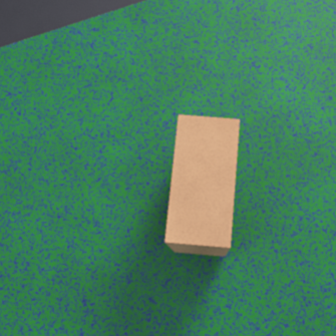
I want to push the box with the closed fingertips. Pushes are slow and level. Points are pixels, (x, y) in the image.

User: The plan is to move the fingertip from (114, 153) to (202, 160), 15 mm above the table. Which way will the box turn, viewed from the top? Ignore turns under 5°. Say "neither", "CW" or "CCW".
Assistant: CW
